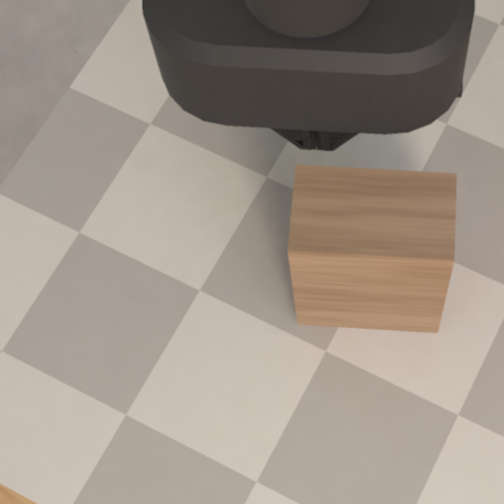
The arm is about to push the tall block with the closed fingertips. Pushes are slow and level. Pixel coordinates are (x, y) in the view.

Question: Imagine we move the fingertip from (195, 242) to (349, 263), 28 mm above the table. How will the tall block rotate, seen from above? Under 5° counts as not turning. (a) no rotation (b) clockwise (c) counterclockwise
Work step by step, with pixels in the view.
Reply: In the view, it goes mostly right.
The center of mass is at (371, 254). Projected to the push's height, it's at (371, 266).
The push's line passes through the center of mass.
Pushing right, through the center of mass, slides it with almost no turn.
Answer: a
